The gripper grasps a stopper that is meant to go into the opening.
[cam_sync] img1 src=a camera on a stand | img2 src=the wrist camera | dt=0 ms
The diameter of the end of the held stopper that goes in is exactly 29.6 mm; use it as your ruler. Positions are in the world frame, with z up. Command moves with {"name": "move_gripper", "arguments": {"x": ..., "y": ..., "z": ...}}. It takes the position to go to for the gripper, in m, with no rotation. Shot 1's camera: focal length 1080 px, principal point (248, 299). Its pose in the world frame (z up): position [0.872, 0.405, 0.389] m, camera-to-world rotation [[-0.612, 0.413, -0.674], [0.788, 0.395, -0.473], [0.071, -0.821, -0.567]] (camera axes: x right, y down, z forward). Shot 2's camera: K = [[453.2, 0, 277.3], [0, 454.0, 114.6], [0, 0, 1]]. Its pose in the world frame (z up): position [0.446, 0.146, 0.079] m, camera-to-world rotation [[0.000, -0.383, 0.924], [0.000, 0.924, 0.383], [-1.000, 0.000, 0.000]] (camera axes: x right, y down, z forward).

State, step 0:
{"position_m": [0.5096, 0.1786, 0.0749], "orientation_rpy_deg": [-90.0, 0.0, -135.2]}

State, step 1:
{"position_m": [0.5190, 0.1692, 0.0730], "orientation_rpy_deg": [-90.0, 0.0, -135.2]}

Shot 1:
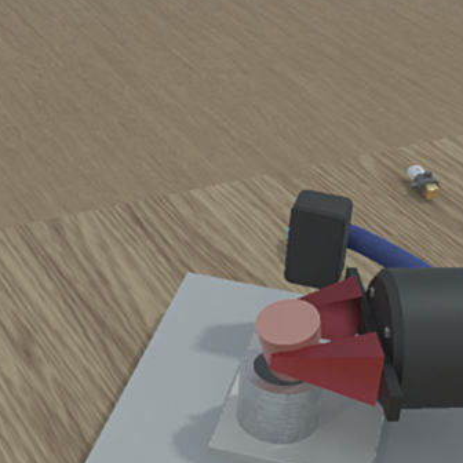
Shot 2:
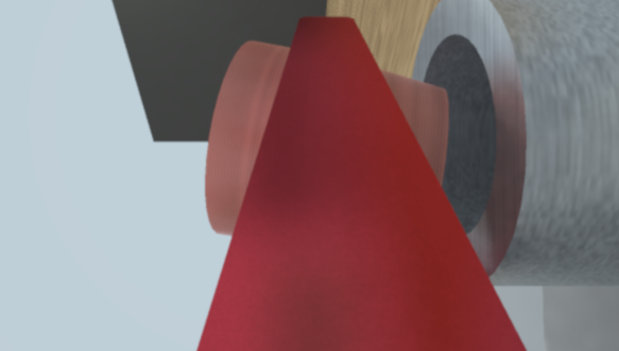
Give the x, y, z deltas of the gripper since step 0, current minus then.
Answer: [0.0094, -0.0094, -0.0019]

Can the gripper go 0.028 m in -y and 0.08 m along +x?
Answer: {"name": "move_gripper", "arguments": {"x": 0.5990, "y": 0.1412, "z": 0.0730}}

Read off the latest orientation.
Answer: [-90.0, 0.0, -135.2]

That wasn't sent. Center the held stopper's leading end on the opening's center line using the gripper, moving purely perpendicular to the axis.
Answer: {"name": "move_gripper", "arguments": {"x": 0.5216, "y": 0.1647, "z": 0.0730}}
